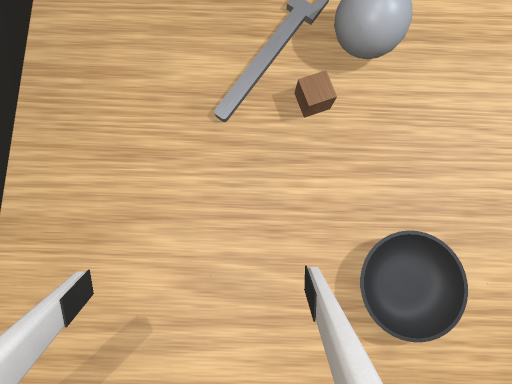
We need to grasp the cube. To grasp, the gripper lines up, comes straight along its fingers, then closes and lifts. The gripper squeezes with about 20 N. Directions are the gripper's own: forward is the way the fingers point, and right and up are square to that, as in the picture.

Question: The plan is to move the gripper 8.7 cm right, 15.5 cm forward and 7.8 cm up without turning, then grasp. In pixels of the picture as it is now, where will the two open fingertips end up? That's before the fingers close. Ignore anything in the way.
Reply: (257, 109) and (374, 107)

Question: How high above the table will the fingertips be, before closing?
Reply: 0.9 cm

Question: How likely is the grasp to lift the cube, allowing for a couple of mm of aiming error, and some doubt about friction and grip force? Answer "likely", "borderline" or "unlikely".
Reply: likely
